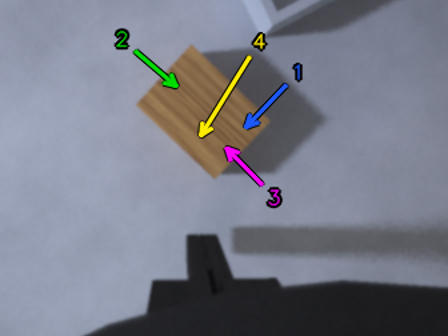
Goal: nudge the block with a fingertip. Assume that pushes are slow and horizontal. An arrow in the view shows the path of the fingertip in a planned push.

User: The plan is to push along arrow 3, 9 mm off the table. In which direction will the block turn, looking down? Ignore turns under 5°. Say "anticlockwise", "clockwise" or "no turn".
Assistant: no turn
